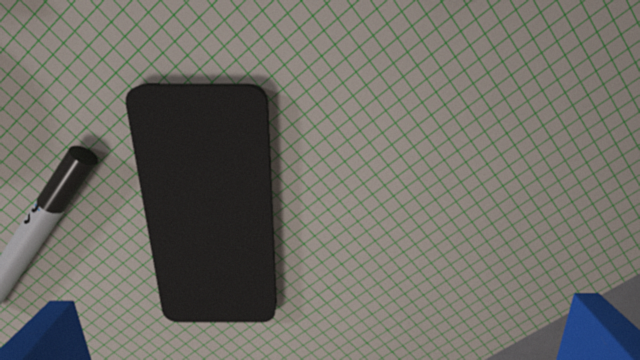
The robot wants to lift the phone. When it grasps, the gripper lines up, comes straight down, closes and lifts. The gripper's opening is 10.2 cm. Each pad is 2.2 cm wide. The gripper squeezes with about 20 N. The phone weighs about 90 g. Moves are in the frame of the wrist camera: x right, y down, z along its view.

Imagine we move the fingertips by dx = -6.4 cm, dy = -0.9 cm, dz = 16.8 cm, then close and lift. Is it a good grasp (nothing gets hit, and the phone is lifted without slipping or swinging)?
Yes.

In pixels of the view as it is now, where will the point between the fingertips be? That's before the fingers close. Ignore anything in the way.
(218, 219)

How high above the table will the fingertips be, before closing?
0.4 cm

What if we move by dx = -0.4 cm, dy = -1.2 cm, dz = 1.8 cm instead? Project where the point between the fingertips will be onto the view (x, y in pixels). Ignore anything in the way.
(306, 262)

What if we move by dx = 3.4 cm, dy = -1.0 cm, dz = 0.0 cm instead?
(481, 289)

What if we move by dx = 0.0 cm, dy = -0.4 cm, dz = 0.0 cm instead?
(324, 319)

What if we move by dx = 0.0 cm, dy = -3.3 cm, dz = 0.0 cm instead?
(324, 182)
